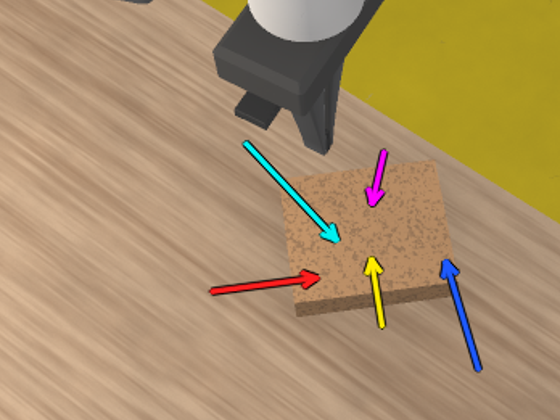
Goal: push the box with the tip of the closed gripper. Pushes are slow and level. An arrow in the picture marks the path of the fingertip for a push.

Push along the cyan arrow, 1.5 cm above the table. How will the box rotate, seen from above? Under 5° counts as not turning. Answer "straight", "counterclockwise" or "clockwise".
counterclockwise
